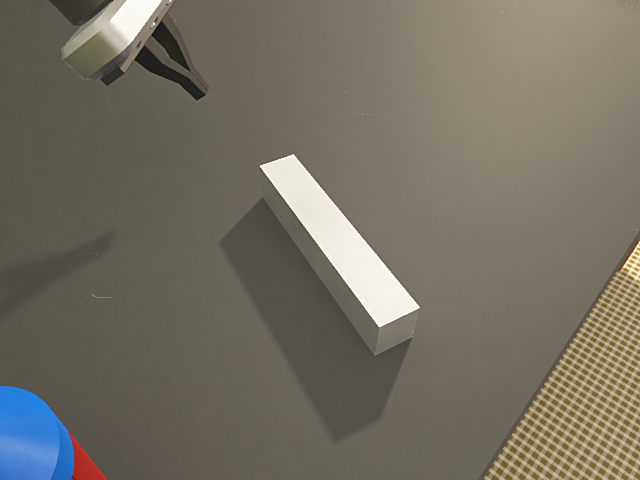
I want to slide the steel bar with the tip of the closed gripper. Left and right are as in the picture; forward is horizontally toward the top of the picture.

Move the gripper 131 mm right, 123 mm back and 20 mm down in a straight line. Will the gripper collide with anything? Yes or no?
No
